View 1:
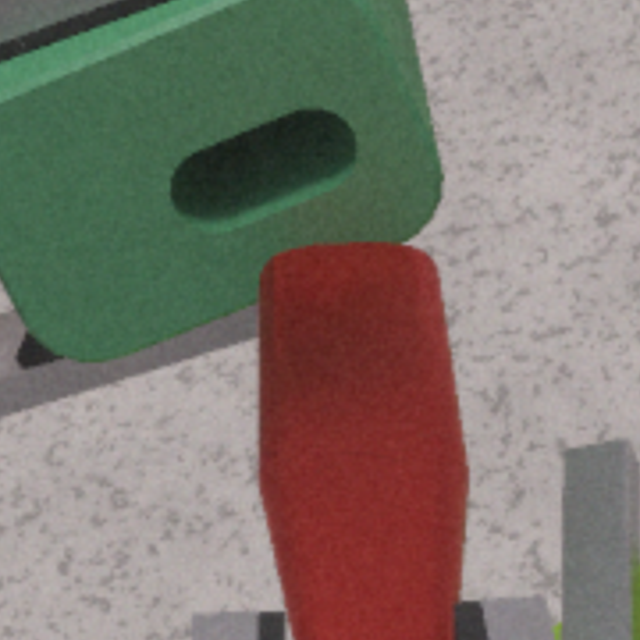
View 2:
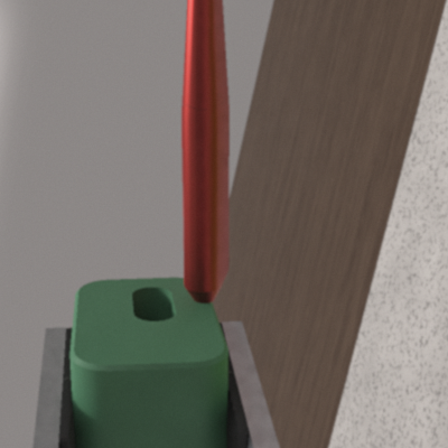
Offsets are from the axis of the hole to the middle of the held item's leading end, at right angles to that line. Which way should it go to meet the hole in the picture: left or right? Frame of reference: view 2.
Left
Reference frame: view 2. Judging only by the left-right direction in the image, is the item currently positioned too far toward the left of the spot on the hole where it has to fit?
No
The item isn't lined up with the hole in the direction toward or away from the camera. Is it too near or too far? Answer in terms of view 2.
Too far
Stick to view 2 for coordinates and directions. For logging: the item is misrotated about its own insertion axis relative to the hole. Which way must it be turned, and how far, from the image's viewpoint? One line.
counterclockwise 21 degrees
